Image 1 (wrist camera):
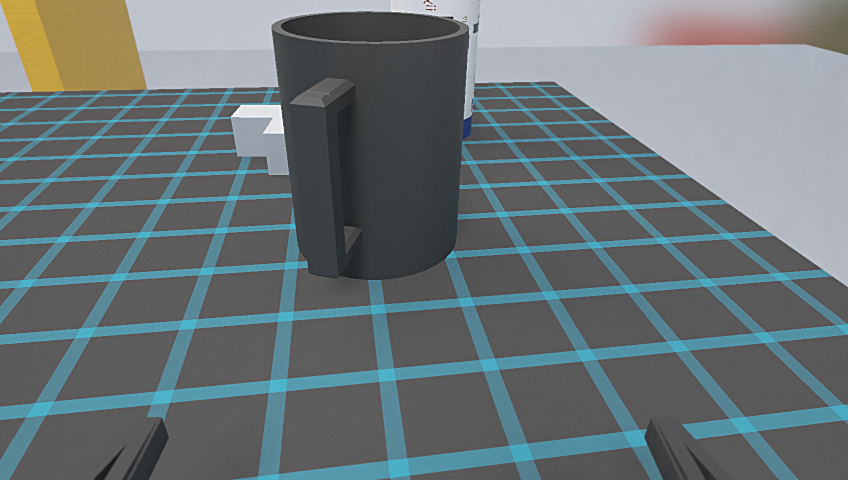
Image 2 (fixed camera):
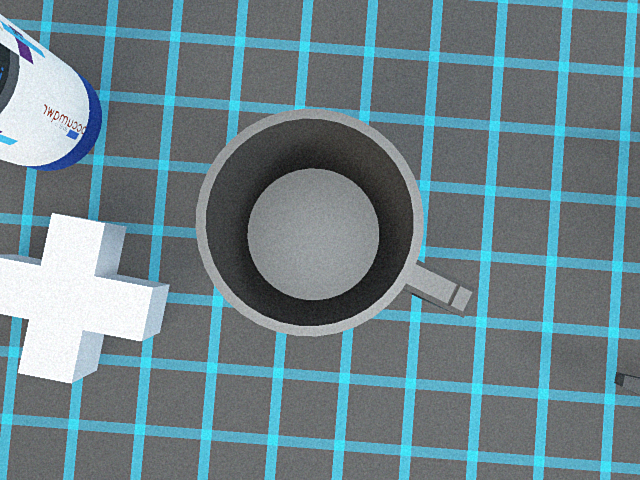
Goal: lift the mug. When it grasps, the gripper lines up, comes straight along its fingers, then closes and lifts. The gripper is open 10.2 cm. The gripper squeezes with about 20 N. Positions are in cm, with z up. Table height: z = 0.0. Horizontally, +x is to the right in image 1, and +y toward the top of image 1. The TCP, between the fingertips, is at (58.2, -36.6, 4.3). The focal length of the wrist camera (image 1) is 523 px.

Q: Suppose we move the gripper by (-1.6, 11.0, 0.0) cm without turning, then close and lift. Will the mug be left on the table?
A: No.
